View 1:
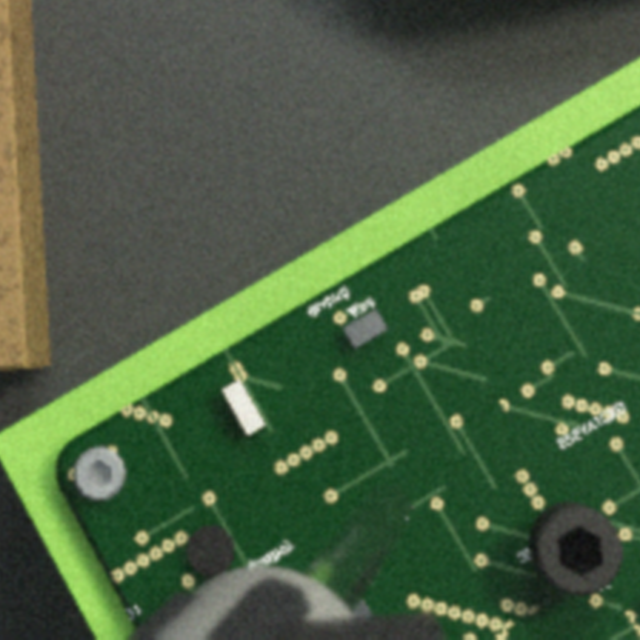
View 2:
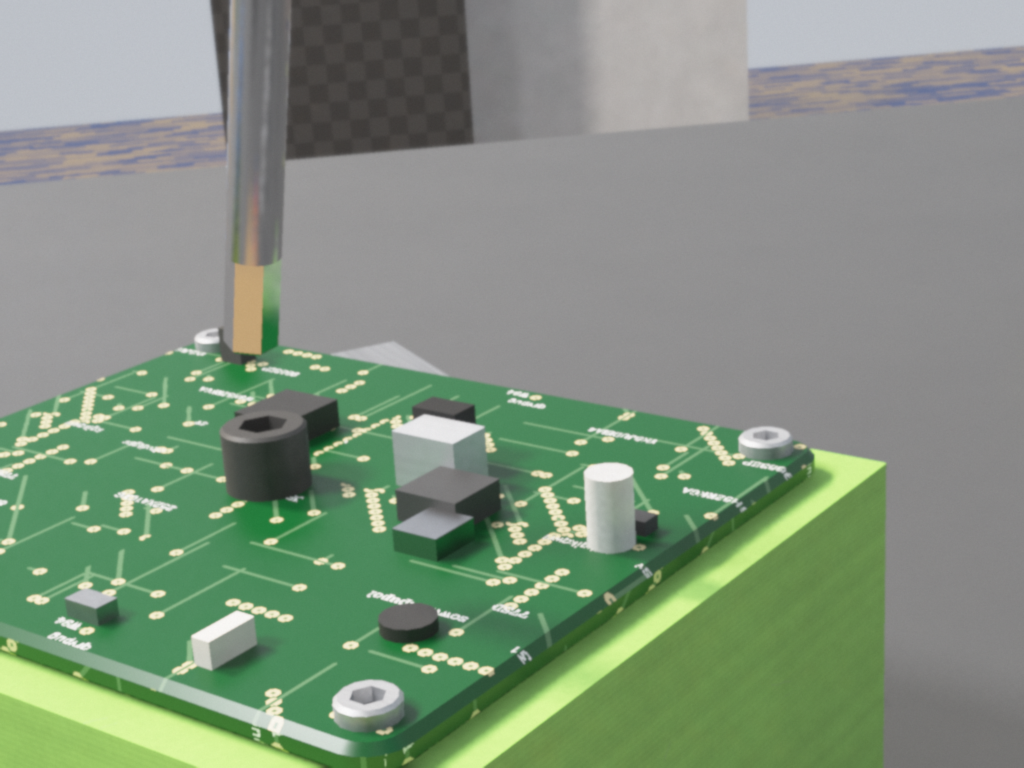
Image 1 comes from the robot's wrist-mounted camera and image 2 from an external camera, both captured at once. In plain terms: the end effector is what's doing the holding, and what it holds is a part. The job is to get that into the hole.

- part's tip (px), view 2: (250, 345)
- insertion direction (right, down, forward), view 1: [0.05, 0.19, 0.98]

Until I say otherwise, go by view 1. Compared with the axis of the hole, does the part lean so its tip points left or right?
right

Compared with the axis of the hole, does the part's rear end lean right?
no
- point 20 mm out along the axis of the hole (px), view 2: (244, 259)
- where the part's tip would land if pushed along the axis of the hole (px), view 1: (381, 494)
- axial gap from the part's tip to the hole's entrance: 17.2 mm
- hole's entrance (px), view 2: (262, 424)

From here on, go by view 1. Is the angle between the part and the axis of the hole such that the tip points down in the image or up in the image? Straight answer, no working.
up

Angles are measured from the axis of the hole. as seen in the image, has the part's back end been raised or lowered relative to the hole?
it's been lowered.
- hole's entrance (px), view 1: (580, 551)
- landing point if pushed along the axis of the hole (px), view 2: (268, 501)
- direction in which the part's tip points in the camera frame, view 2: [-0.09, 0.89, 0.45]

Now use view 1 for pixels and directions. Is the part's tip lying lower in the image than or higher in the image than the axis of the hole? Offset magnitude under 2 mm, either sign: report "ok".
higher
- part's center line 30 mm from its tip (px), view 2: (259, 59)
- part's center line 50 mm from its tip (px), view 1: (321, 602)
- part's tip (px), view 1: (389, 506)
